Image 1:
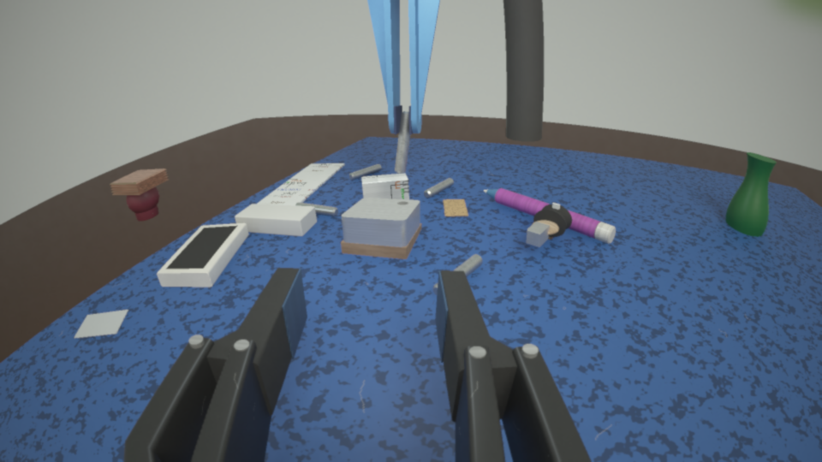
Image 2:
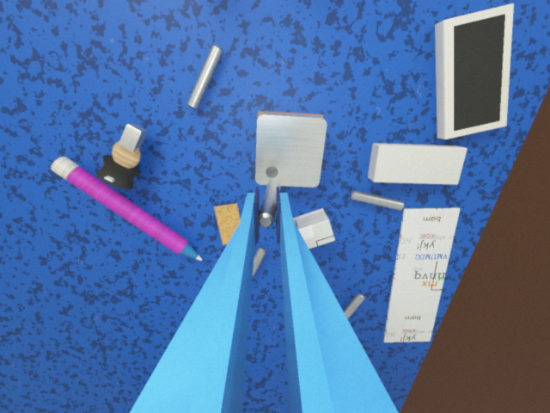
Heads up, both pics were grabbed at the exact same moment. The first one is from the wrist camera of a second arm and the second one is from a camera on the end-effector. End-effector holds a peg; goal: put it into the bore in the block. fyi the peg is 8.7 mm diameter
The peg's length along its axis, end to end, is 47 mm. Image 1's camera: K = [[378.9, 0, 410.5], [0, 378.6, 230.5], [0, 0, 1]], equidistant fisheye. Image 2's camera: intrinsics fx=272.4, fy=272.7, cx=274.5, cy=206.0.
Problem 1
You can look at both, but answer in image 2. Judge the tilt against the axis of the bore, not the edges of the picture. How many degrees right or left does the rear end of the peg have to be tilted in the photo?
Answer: 7° right.

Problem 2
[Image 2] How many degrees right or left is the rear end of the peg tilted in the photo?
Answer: 7° left.

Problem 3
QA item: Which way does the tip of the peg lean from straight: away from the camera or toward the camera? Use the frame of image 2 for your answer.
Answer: The tip leans 6° toward the camera.

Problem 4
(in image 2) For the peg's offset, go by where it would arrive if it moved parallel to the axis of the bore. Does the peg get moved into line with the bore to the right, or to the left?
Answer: left
